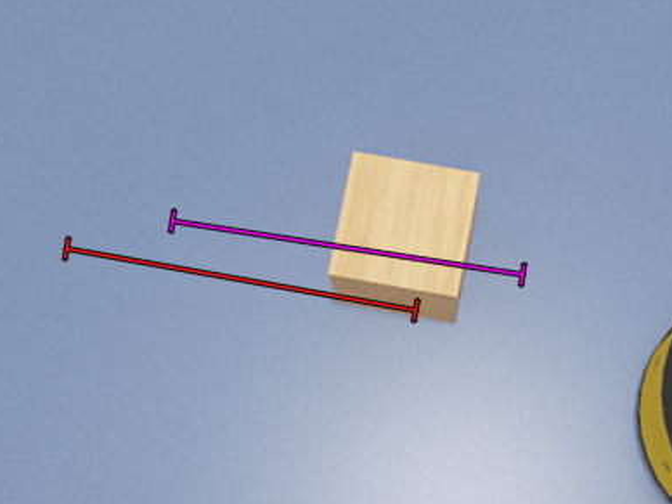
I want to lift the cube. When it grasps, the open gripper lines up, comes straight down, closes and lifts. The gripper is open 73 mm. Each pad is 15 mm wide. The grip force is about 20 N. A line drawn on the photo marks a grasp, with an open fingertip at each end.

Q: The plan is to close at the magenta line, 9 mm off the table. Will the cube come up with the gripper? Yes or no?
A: Yes
